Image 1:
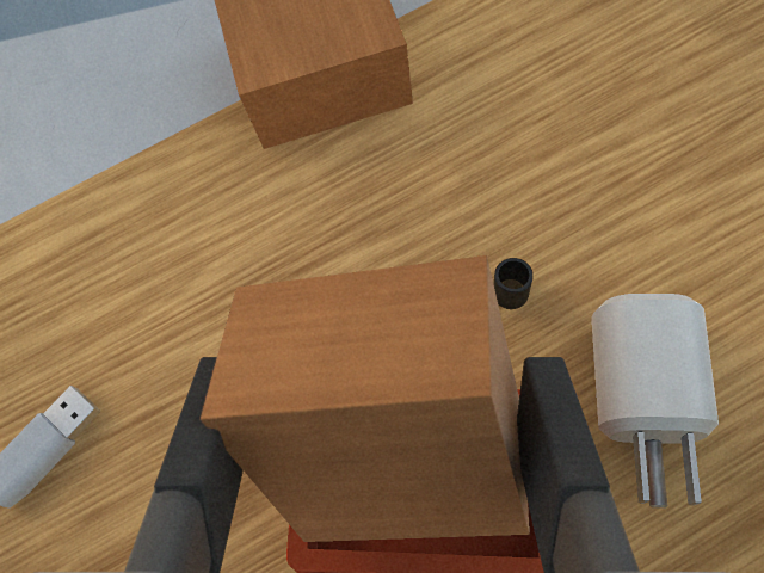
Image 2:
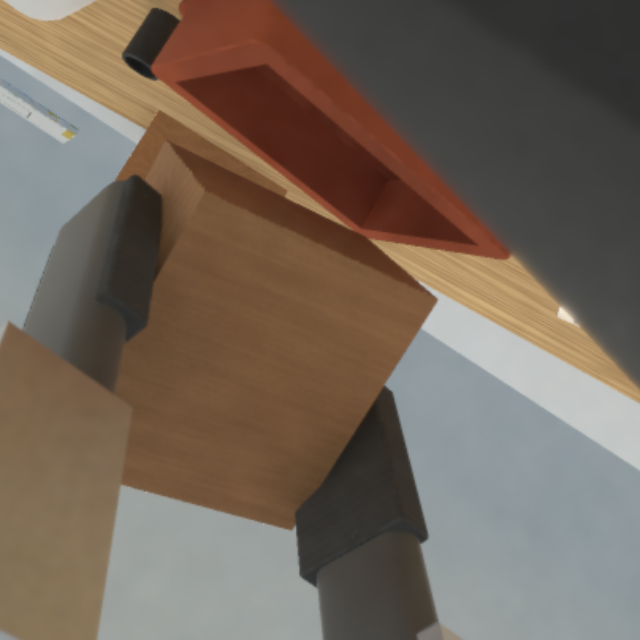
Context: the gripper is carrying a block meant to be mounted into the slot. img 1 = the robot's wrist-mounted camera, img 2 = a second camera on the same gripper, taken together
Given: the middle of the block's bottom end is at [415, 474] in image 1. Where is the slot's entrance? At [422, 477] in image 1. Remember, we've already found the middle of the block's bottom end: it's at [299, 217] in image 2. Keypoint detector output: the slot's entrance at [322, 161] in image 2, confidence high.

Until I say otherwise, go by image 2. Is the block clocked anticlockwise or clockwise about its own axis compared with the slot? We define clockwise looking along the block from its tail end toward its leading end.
anticlockwise

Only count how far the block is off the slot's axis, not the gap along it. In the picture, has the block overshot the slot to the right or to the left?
It has overshot to the right.

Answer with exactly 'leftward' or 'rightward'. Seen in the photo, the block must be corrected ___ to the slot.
leftward

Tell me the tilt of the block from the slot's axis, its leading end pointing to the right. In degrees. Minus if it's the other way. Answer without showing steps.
1

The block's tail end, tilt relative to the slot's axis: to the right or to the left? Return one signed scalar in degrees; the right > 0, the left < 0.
-1

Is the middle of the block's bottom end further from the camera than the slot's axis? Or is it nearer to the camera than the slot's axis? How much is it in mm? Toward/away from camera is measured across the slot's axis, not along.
0.2 mm nearer

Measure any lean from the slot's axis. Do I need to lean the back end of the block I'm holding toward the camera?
Yes.

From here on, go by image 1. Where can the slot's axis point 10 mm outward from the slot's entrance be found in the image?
[420, 472]

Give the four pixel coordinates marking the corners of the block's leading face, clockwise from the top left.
[321, 424], [521, 409], [529, 534], [304, 542]

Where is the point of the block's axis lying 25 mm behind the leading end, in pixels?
[390, 421]

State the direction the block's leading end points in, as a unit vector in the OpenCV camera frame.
[0.26, 0.65, 0.72]

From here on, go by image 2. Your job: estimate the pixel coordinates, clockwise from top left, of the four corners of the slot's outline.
[174, 82], [266, 63], [479, 245], [361, 229]

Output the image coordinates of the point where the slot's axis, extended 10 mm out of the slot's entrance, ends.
[299, 203]

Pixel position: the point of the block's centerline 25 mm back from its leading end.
[237, 322]

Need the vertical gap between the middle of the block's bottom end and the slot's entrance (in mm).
12.5

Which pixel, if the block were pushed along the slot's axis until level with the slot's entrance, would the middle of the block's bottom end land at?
[328, 164]

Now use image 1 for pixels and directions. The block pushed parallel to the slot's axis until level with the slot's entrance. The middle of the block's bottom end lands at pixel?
[418, 480]

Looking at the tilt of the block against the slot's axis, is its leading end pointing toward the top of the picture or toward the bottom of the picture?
down

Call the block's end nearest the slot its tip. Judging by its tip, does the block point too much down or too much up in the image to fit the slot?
down
